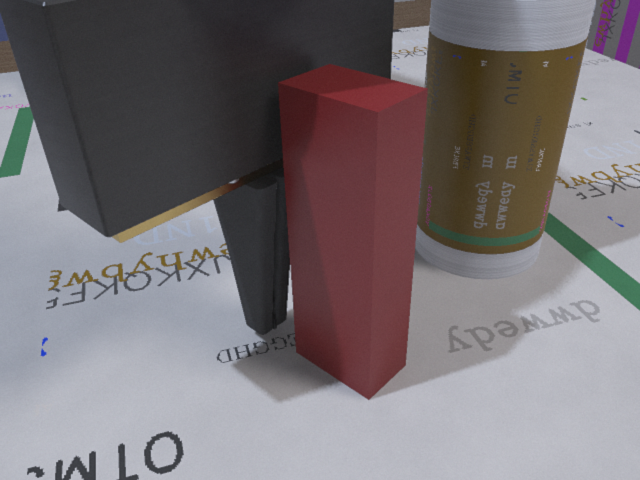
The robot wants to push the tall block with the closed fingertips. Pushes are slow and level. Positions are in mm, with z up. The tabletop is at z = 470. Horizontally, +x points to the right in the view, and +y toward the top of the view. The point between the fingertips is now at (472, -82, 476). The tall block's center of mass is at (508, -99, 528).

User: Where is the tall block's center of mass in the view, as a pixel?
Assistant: (350, 243)
